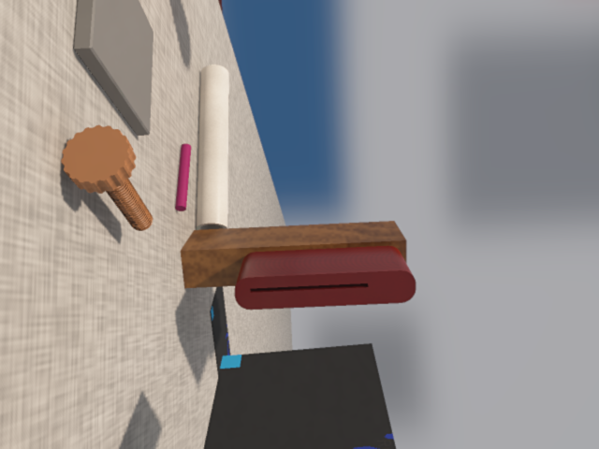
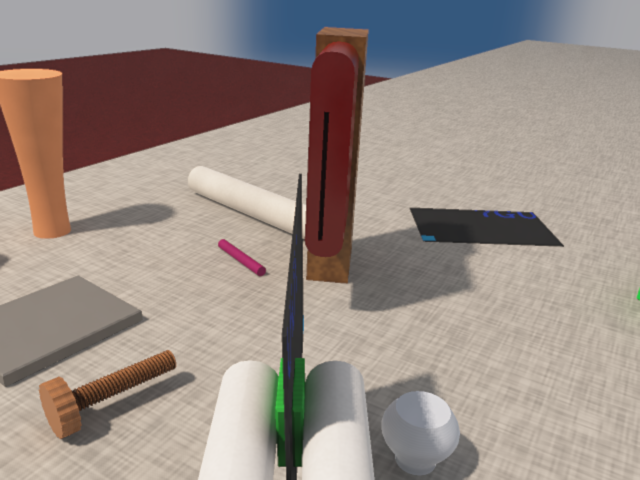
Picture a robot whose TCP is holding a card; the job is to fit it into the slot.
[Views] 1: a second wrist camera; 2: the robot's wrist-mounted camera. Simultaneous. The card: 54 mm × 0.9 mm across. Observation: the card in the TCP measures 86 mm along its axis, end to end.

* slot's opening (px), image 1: [309, 287]
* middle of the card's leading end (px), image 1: [297, 350]
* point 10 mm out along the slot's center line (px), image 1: [309, 296]
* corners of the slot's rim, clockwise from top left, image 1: [250, 288], [367, 283], [367, 287], [251, 292]
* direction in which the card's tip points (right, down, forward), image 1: [-0.01, -0.37, 0.93]
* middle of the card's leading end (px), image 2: [301, 254]
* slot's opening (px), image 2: [323, 179]
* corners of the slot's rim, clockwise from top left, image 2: [324, 112], [329, 112], [322, 240], [317, 240]
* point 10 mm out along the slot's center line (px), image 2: [320, 187]
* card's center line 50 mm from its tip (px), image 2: [295, 346]
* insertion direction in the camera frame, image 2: [0.10, -0.41, 0.91]
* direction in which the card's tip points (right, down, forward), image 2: [0.00, -0.41, 0.91]
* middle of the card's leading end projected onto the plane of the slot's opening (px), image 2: [320, 191]
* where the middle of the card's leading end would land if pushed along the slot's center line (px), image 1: [297, 286]
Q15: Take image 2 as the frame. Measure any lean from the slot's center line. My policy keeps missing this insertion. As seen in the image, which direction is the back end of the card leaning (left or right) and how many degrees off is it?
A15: Right, 6 degrees
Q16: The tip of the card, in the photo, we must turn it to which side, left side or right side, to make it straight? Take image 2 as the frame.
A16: right
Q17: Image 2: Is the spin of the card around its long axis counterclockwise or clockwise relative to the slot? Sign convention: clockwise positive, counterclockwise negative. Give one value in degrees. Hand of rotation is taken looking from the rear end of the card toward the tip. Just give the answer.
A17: -3
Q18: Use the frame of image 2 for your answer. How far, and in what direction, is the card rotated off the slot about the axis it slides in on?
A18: 3 degrees counterclockwise
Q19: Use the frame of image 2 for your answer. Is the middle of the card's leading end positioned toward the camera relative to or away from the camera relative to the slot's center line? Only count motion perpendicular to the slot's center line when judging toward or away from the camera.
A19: away
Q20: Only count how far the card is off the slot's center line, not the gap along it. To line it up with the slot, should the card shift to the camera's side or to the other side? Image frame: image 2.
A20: the camera's side
